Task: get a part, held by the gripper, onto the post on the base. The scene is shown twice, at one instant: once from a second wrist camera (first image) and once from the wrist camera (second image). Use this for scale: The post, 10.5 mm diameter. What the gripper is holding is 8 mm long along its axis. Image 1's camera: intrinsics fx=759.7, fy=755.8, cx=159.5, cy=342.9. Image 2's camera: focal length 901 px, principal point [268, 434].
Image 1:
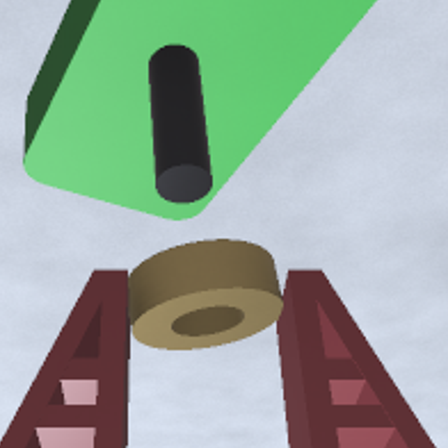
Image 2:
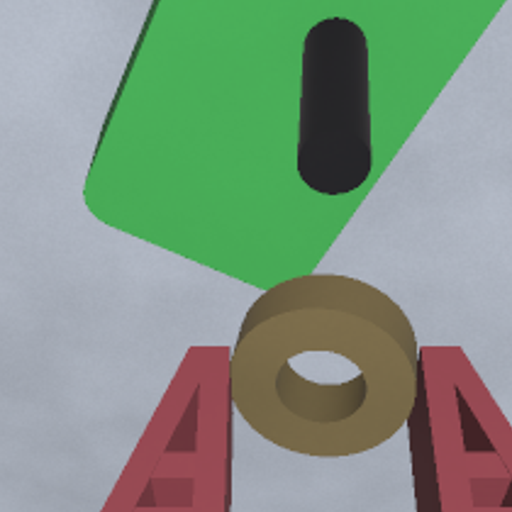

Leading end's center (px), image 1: [199, 275]
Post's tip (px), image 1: [184, 184]
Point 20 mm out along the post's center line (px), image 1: [192, 273]
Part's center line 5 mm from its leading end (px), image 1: [204, 304]
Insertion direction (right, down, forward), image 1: [-0.05, -0.87, 0.50]
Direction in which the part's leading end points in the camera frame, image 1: [-0.14, -0.93, 0.35]
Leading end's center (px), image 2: [326, 350]
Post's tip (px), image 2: [334, 163]
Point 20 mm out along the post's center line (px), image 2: [333, 254]
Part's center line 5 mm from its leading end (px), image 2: [323, 373]
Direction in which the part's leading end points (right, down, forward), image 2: [0.14, -0.66, 0.74]
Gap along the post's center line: 27.2 mm
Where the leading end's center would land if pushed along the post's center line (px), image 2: [328, 220]
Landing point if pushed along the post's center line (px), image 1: [187, 146]
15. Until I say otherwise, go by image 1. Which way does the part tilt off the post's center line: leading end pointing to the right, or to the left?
Left
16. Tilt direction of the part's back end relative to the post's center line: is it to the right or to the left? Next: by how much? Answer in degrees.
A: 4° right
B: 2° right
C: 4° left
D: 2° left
A
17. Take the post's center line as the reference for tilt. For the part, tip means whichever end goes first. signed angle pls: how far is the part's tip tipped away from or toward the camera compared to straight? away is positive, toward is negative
-9°
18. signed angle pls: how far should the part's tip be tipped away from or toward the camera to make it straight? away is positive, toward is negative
+9°
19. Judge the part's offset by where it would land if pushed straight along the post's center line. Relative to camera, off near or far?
Near
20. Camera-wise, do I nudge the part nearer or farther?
farther
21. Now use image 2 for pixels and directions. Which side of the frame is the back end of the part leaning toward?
Left
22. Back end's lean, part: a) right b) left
b
